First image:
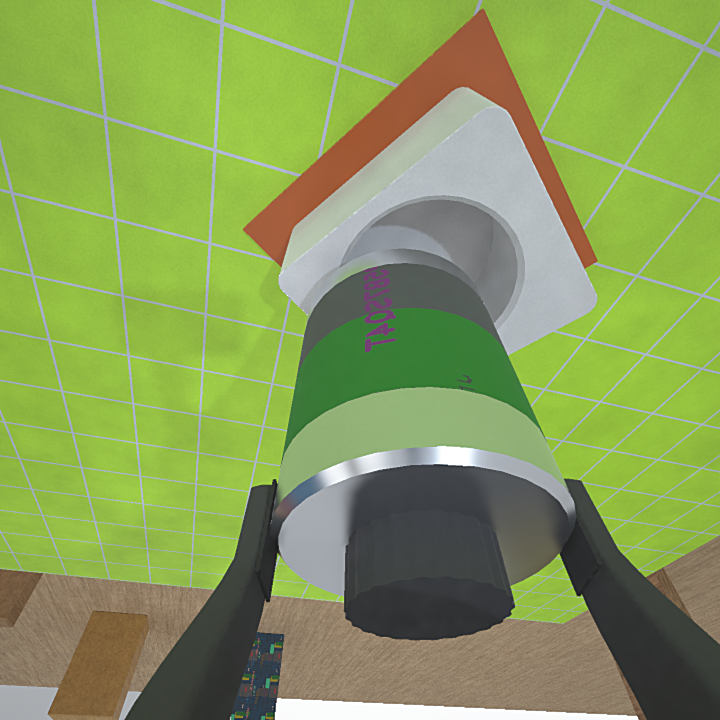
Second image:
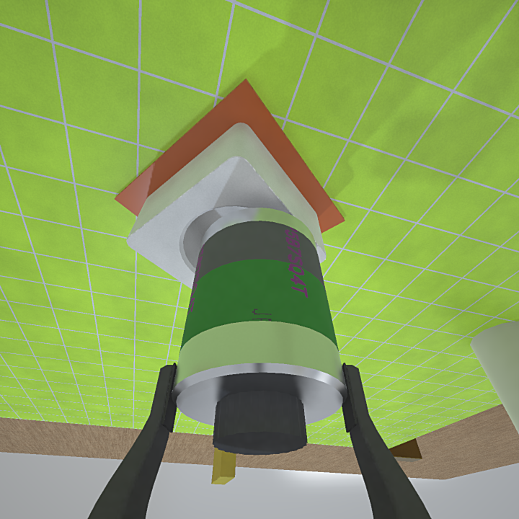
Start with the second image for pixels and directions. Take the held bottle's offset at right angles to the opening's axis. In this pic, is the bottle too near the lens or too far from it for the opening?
Too near
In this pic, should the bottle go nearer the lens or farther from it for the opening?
Farther
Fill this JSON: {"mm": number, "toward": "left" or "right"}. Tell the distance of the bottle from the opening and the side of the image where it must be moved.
{"mm": 12.8, "toward": "left"}
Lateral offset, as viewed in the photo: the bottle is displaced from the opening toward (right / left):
Right
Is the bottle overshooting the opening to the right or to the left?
right
